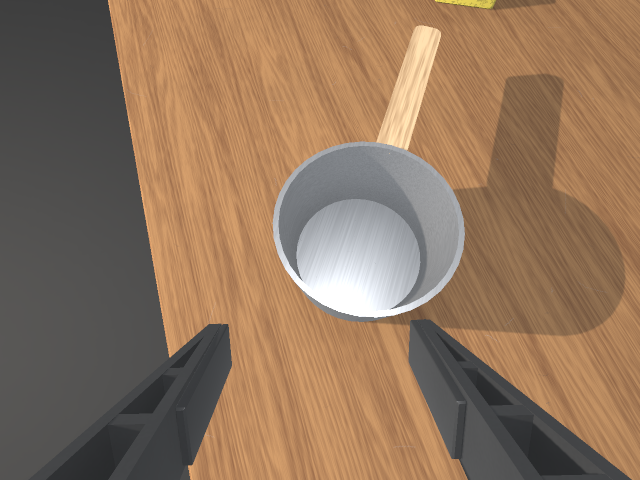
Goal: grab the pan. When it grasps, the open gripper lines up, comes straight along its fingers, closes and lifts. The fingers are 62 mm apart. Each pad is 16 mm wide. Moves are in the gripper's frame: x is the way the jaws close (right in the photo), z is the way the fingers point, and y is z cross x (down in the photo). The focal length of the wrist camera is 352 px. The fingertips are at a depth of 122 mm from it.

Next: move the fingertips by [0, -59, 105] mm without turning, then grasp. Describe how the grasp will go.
The fingers miss it, and close on air.
